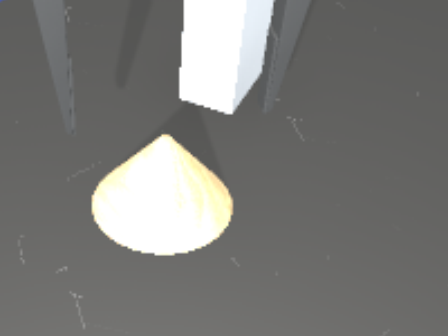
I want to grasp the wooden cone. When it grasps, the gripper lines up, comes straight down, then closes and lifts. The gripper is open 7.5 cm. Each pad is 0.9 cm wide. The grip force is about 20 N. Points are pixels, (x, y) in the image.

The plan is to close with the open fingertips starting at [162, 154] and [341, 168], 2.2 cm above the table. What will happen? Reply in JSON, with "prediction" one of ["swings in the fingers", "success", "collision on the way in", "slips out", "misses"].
{"prediction": "collision on the way in"}
